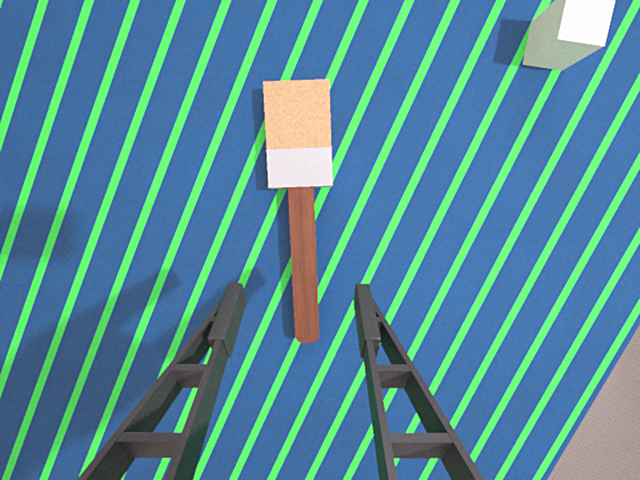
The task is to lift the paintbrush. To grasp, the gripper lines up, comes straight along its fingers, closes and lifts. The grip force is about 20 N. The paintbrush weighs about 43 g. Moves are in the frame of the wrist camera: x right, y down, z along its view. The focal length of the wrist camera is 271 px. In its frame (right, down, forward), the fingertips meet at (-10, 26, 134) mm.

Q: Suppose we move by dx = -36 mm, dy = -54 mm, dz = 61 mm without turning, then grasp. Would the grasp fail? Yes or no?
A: Yes

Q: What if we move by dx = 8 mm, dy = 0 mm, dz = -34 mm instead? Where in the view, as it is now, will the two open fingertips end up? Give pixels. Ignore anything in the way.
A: (239, 311) and (386, 311)

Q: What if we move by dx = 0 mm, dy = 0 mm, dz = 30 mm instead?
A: (258, 283) and (347, 283)

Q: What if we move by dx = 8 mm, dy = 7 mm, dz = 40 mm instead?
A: (274, 291) and (358, 291)

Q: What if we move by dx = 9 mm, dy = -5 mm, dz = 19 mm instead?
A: (270, 276) and (366, 276)

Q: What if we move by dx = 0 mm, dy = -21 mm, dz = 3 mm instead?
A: (246, 250) and (353, 250)

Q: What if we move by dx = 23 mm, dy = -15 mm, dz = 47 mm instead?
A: (299, 257) and (379, 257)

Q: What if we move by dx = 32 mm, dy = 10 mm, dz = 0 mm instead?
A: (309, 313) and (419, 314)
